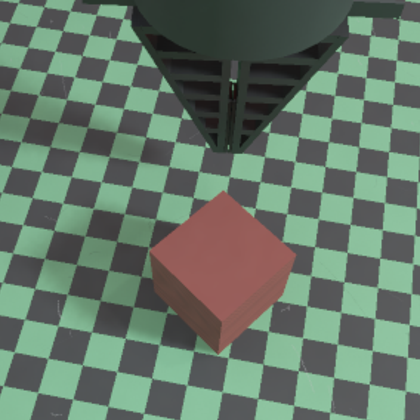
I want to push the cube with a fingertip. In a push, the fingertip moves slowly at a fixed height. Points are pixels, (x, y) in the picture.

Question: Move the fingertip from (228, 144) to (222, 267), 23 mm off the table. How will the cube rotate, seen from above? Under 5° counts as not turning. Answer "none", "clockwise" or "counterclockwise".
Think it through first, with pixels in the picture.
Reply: In the picture, it goes mostly down.
The center of mass is at (220, 274). Projected to the push's height, it's at (221, 267).
The push's line passes through the center of mass.
Pushing down, through the center of mass, slides it with almost no turn.
Answer: none
